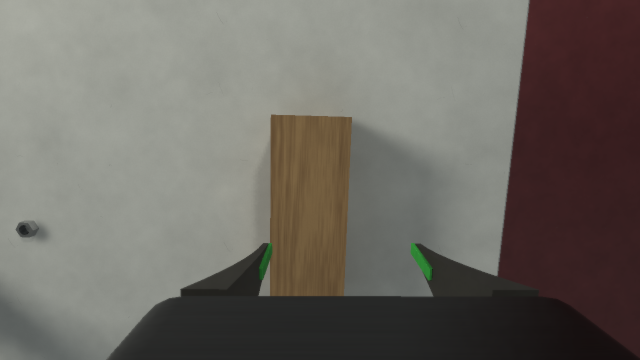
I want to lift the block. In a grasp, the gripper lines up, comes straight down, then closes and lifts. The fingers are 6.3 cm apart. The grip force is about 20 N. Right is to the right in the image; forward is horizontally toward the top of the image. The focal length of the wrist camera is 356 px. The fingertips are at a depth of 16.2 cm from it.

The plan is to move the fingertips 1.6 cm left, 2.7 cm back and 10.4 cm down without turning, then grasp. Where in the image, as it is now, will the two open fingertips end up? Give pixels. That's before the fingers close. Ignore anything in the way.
[270, 231] and [353, 231]

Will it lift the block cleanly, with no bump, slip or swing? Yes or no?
Yes
